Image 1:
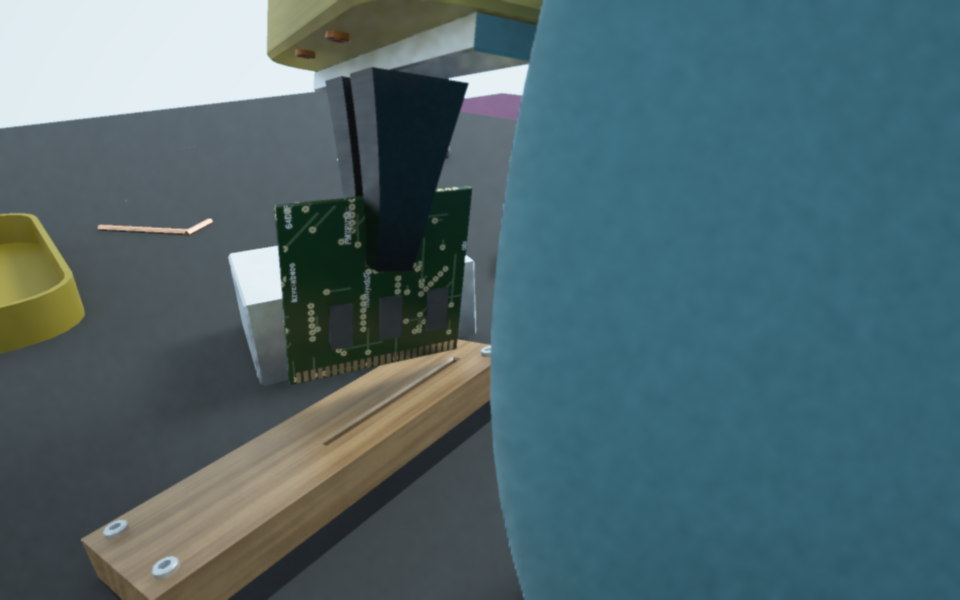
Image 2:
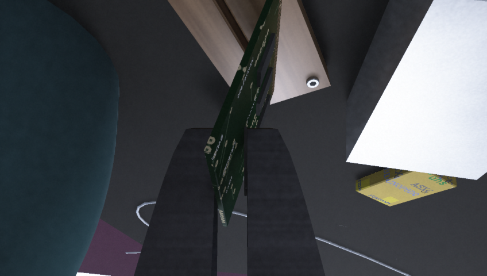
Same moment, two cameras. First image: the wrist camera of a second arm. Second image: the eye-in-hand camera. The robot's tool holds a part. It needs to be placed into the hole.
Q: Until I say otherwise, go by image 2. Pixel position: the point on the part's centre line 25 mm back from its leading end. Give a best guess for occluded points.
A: [252, 106]

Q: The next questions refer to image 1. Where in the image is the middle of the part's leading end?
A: [377, 365]

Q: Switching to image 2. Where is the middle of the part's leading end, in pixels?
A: [275, 41]

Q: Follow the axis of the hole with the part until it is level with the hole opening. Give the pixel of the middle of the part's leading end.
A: [274, 29]

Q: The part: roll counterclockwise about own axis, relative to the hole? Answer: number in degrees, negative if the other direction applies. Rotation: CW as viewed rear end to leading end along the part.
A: -25

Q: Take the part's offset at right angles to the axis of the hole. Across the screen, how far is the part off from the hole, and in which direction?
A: 11.9 mm to the right

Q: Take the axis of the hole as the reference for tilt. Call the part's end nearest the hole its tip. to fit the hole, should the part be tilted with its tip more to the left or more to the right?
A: left

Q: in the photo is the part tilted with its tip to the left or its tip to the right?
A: right

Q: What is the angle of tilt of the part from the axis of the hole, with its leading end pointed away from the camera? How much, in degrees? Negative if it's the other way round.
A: -6

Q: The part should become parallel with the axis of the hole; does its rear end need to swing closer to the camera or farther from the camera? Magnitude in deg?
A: 6° closer

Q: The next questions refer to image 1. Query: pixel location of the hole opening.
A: [396, 396]

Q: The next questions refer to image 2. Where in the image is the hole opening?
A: [237, 31]

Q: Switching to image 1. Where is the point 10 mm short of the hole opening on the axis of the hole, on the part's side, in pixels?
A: [389, 364]

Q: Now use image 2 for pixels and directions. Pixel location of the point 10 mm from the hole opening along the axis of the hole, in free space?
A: [237, 52]

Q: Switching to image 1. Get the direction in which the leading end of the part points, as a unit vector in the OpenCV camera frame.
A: [-0.10, 0.84, 0.54]

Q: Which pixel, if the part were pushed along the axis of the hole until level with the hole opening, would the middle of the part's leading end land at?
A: [381, 382]

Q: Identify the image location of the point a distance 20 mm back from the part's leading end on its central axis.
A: [378, 307]

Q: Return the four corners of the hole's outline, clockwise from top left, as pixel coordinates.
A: [321, 442], [452, 357], [458, 359], [327, 444]
